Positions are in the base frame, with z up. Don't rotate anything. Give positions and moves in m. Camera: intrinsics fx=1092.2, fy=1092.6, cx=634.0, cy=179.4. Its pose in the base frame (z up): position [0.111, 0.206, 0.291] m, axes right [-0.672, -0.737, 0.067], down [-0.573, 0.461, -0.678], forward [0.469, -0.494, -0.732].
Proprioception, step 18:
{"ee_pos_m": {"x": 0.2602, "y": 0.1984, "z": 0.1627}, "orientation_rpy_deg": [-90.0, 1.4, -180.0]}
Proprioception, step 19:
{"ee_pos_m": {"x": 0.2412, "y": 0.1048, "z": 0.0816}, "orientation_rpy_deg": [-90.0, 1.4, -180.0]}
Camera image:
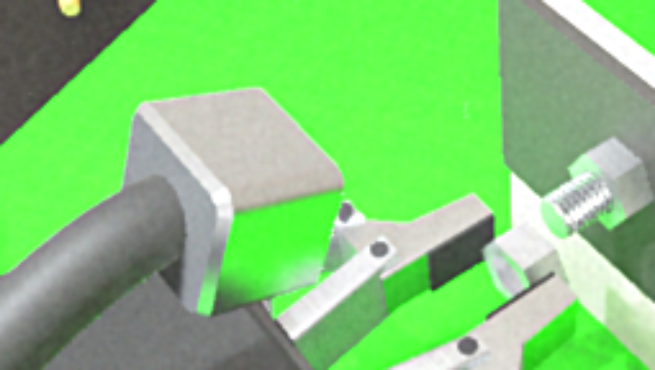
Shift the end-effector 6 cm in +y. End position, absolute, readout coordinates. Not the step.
{"x": 0.2412, "y": 0.1648, "z": 0.0816}

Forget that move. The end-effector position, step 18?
{"x": 0.2602, "y": 0.1984, "z": 0.1627}

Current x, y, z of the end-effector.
{"x": 0.2412, "y": 0.1048, "z": 0.0816}
